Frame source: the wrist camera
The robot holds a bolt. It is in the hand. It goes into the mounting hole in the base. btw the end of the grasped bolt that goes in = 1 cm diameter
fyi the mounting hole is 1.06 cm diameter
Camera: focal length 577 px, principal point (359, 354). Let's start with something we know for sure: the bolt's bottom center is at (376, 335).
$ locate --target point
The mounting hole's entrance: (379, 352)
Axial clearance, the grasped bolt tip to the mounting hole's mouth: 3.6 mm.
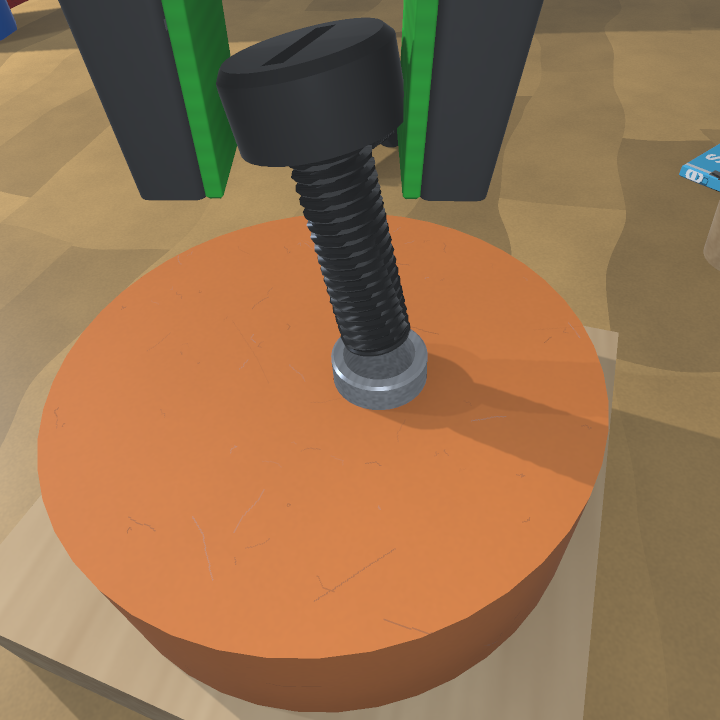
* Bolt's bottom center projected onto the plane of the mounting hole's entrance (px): (377, 353)
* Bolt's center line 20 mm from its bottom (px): (343, 207)

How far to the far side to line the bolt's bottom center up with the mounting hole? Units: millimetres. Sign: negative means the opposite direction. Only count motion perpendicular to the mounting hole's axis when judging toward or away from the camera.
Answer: 0

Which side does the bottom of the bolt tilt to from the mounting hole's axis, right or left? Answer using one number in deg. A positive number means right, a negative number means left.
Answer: 9.4

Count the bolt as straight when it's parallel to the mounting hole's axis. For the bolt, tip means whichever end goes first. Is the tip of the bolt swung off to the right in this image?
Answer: Yes.
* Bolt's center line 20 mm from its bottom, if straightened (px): (370, 213)

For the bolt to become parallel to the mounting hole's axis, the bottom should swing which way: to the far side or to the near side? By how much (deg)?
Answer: Far side, 6.7 deg

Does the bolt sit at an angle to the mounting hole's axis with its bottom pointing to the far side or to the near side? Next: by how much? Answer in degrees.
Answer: Near side, 6.7 deg
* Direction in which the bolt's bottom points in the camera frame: [0.22, 0.75, 0.62]
